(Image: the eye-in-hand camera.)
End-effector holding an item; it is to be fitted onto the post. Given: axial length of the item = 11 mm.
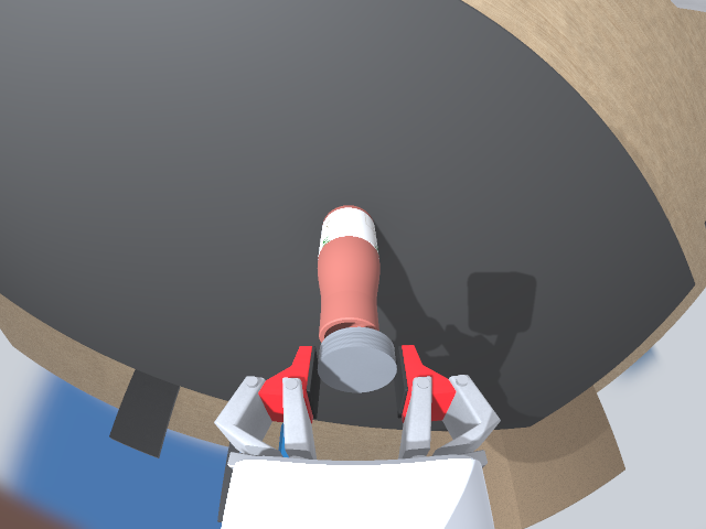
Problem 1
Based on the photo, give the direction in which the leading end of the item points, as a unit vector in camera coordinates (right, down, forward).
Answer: [0.00, -0.54, 0.84]
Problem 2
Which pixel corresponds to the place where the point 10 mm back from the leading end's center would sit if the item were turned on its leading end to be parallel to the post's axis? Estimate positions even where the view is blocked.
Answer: [357, 371]
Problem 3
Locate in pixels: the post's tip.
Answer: [349, 338]
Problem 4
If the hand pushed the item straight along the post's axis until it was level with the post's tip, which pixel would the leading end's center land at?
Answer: [356, 338]
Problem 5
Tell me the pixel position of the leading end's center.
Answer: [357, 352]
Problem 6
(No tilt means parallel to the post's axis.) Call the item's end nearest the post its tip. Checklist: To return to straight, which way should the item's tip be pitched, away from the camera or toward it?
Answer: The tip should be pitched 6° toward the camera.
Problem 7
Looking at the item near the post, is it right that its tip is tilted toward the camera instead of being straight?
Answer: No
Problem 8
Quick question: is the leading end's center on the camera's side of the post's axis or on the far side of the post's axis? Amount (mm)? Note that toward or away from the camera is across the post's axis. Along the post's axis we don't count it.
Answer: 0.1 mm to the far side
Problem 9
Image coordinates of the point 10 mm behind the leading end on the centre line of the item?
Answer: [357, 370]
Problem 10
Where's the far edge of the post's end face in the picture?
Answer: [349, 354]
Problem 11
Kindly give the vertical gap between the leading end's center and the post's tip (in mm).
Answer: 8.4
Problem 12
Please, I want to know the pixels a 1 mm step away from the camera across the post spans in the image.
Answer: 1.3
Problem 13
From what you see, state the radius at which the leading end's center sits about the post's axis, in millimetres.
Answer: 3.4
